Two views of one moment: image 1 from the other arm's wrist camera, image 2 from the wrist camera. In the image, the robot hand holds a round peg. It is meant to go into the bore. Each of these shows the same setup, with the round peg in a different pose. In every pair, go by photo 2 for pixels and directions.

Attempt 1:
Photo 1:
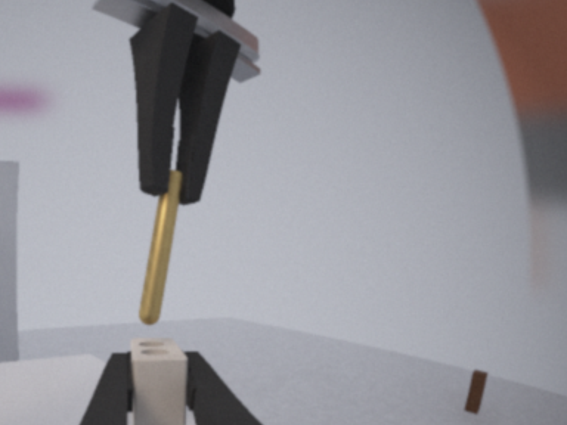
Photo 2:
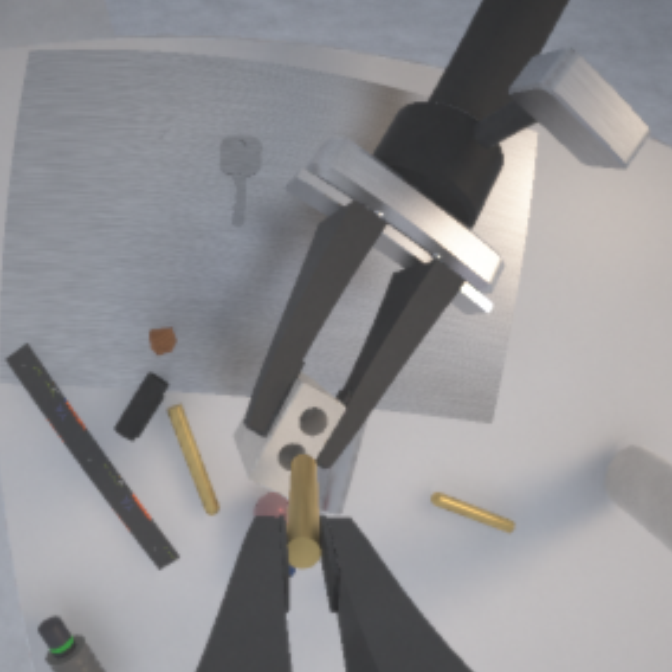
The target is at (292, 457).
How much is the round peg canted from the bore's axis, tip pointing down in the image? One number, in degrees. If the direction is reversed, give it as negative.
0

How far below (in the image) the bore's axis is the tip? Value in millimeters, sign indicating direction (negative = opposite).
-1.0

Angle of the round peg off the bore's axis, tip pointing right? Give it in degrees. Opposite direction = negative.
+13

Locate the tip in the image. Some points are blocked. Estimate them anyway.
(304, 462)

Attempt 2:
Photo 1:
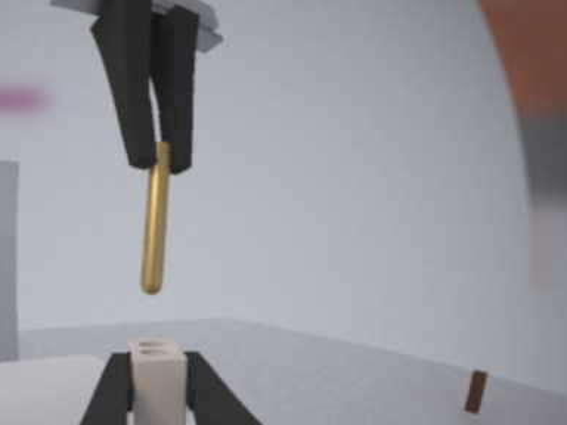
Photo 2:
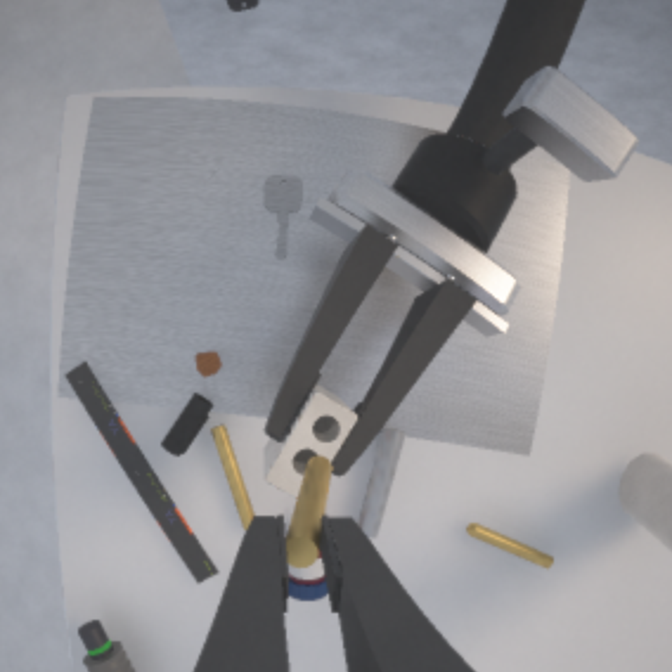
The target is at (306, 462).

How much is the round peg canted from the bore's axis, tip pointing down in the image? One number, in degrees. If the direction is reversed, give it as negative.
-5

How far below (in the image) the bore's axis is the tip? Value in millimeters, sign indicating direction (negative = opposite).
-5.3

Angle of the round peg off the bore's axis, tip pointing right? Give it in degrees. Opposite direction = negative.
+10

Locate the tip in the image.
(320, 464)
